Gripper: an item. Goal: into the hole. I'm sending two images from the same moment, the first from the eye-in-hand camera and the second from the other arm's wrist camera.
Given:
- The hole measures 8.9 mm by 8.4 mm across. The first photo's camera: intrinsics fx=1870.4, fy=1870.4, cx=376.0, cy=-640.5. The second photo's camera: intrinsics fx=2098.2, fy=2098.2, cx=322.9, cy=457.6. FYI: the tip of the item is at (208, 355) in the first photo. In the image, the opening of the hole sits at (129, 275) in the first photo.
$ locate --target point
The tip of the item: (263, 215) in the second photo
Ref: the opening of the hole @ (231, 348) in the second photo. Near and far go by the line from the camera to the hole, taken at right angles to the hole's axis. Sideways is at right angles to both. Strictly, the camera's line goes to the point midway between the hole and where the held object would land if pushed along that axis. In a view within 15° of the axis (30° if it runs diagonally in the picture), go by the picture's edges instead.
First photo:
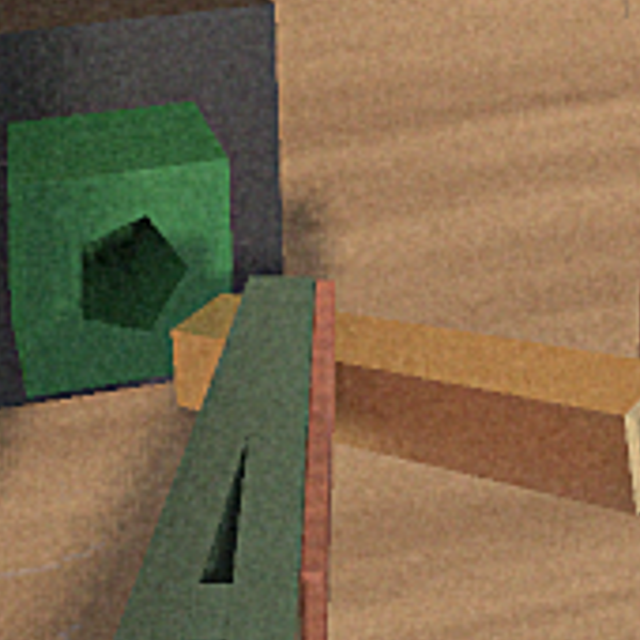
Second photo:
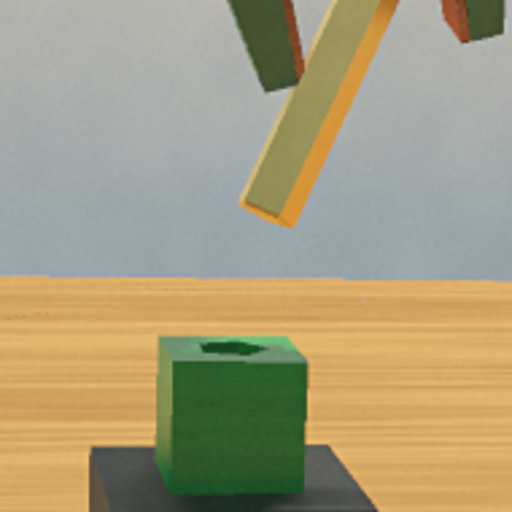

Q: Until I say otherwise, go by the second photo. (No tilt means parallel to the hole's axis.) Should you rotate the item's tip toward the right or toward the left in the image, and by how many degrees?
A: Toward the right, 23°
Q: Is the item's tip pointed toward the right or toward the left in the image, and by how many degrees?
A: Toward the left, 23°
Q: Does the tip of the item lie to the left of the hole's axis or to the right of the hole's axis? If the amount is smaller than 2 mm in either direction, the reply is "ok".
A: Right
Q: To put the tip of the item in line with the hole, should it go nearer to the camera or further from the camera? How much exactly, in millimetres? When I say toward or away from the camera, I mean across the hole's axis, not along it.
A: Nearer, 0.5 mm
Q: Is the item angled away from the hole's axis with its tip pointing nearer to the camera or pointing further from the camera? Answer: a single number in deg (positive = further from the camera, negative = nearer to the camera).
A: -15
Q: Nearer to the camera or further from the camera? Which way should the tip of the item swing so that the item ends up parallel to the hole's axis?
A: Further
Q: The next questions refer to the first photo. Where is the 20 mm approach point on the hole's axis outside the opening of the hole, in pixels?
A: (170, 385)
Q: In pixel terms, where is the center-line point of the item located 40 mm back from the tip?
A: (625, 438)
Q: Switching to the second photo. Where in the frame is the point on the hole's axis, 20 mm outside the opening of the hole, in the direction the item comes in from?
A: (236, 183)
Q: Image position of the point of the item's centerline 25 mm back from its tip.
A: (351, 27)
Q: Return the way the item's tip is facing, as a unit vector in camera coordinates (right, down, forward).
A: [-0.42, 0.91, -0.03]
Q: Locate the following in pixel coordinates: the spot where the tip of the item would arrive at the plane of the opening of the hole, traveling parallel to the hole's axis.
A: (259, 348)
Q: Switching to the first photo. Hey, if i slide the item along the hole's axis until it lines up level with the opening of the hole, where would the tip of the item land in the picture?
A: (172, 269)
